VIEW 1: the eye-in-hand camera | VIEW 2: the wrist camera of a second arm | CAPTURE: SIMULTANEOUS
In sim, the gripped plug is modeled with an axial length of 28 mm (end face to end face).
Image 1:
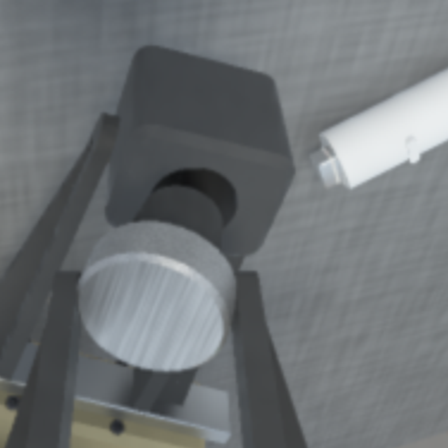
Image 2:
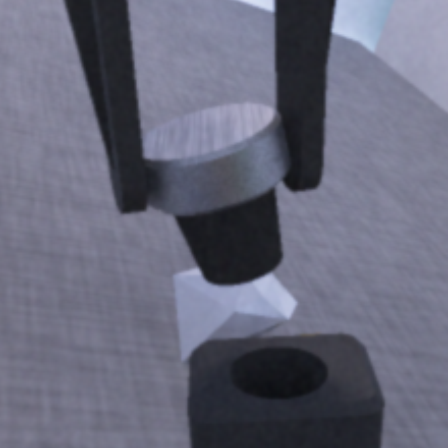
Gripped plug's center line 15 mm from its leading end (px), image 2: [222, 195]
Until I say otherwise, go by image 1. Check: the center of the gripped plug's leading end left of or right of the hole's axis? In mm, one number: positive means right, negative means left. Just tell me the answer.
-2.7
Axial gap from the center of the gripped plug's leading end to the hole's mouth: 19.7 mm
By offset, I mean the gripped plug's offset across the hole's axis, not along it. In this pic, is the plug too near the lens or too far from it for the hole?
Too near
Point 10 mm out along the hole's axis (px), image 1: [195, 232]
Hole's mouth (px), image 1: [193, 203]
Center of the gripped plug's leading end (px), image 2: [242, 264]
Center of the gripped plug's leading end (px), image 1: [181, 220]
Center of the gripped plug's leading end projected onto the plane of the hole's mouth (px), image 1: [179, 162]
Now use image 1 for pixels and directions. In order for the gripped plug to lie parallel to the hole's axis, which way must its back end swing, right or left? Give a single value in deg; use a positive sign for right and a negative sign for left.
12.9
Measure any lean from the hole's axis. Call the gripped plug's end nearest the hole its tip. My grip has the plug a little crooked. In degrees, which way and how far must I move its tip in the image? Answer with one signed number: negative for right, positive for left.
12.9°
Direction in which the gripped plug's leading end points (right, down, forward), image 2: [0.22, 0.79, 0.57]
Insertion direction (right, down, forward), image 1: [-0.01, -0.57, 0.82]
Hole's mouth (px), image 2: [278, 371]
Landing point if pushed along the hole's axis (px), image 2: [245, 348]
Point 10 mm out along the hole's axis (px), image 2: [278, 328]
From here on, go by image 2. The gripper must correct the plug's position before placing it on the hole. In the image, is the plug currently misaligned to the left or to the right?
To the left
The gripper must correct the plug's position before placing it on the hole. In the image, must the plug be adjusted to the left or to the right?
To the right
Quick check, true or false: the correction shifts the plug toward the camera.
True
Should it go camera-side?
Yes.
